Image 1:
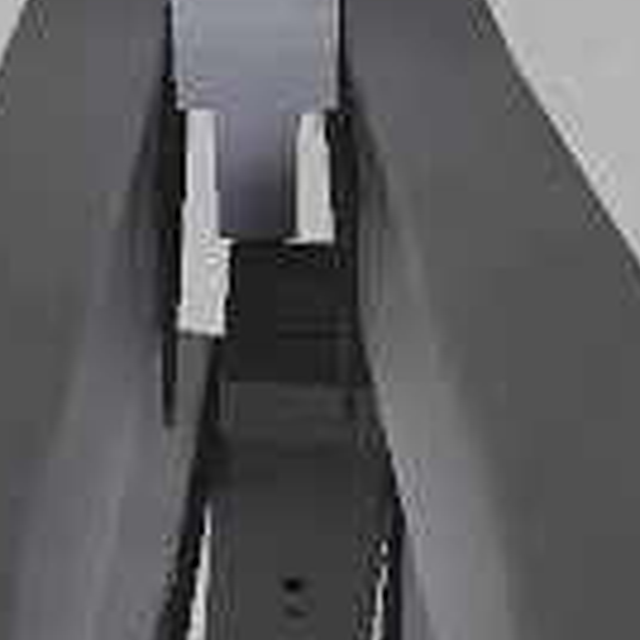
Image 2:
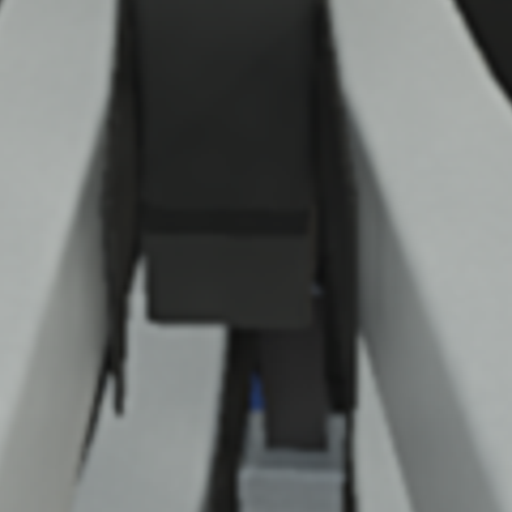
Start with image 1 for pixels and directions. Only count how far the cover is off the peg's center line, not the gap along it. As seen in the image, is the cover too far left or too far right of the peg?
Too far right
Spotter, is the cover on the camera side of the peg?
Yes
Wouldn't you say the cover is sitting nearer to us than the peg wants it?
Yes
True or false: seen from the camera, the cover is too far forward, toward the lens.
True
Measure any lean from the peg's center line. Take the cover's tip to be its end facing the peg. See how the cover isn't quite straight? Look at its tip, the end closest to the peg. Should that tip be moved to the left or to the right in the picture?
Left
